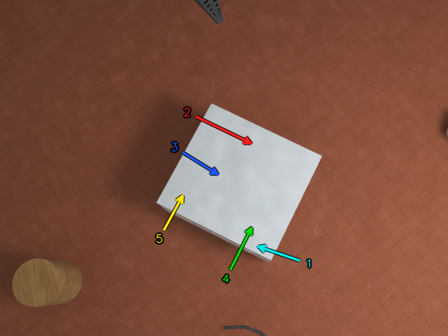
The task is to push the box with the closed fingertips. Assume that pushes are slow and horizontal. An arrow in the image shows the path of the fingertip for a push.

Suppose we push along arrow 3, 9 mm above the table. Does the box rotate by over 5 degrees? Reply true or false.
false
